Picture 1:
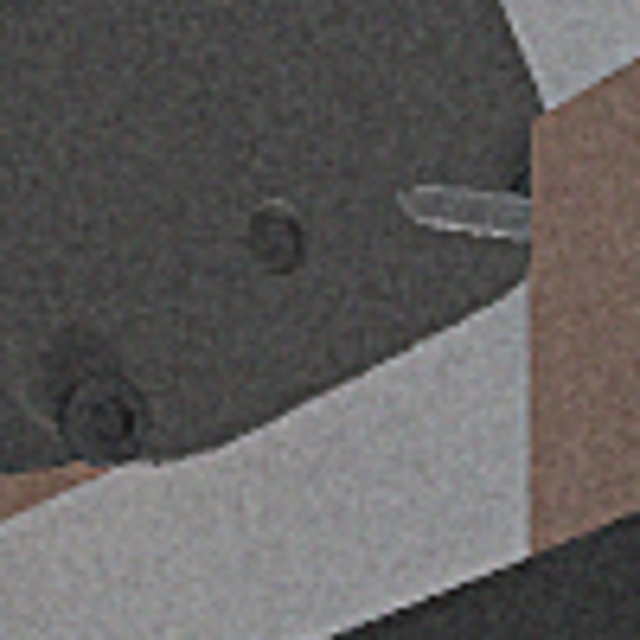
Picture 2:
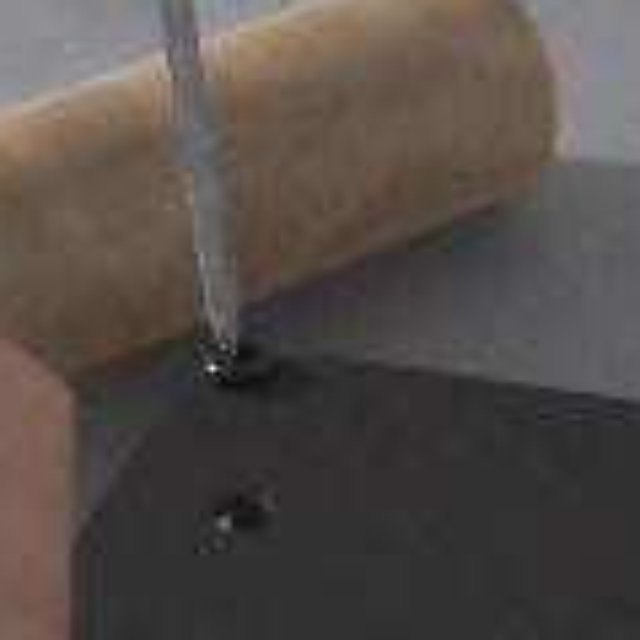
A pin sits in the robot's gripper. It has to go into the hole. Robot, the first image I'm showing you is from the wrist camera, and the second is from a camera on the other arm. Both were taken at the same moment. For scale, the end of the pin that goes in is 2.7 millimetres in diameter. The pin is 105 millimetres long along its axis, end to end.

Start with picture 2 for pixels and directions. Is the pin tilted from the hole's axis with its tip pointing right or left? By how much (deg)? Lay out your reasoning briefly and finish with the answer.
Tip at [231, 362]
20 mm back along its center line: [195, 126]
If it were straight, that would be at [221, 146]
The difference has a component of 25.9 px left
At about 12.6 px/mm, that's 25.9 / 12.6 = 2.1 mm
Its tail end leans asin(2.1 / 20) = 6° that way, so its tip points right
So: Right, 6°
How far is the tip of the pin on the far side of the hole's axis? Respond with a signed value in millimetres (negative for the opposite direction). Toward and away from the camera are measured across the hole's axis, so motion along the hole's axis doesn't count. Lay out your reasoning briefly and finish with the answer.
Picture 2: tip at [231, 362], hole at [240, 511]
Picture 1: tip at [396, 200], hole at [278, 237]
Let g be the gap along the axis, d the offset away from picture 2's camera, and s the offset to the right in picture 2
s ≈ -0.1 mm
In picture 2 it looks 11.9 mm out along the axis: 0.82 g + 0.57 d = 11.9
In picture 1 it looks 8.7 mm out along the axis: 0.54 g - 0.74 d - 0.4 s = 8.7
Solving: g = 15.0 mm, d = -0.7 mm
So: -0.7
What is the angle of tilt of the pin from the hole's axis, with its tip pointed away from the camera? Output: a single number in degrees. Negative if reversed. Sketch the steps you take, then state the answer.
If it were straight, the pin would be seen about 58° from end-on
It's seen about 72° from end-on
Its tail end leans 72 - 58 = 14° farther from the camera, so its tip points closer to the camera
So: -14
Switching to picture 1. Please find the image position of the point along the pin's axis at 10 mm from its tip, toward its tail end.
[470, 211]
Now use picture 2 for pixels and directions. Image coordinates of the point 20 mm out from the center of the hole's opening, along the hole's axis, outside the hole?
[230, 306]
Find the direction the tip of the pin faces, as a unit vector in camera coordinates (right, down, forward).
[0.14, 0.97, 0.19]
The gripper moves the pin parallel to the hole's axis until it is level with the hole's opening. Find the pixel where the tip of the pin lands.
[239, 517]
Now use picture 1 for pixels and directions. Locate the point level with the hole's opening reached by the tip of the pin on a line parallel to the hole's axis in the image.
[284, 232]
